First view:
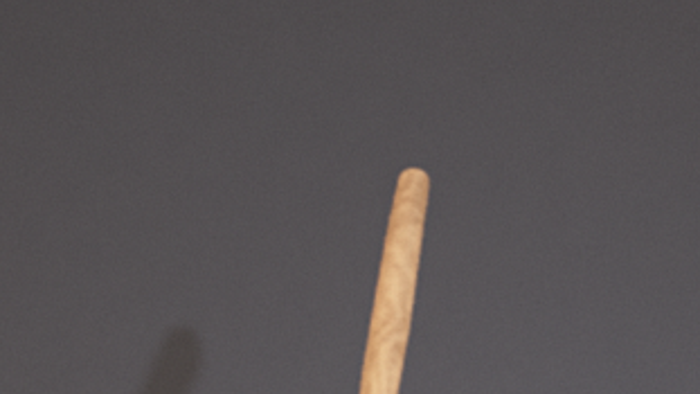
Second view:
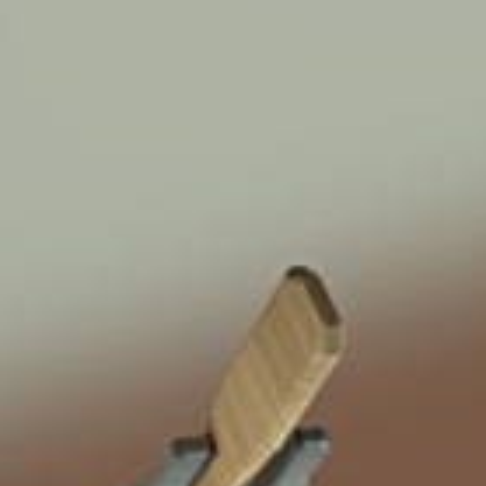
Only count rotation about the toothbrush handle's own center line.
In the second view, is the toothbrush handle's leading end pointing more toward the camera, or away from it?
toward
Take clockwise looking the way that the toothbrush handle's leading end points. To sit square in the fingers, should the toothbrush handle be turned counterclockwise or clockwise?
counterclockwise
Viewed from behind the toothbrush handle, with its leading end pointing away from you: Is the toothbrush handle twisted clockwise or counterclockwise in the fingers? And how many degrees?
clockwise, 15 deg
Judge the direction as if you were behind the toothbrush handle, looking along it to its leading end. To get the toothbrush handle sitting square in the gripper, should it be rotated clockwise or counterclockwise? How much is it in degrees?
counterclockwise, 15 deg
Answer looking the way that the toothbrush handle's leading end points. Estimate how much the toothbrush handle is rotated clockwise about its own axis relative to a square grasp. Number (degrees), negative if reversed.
15
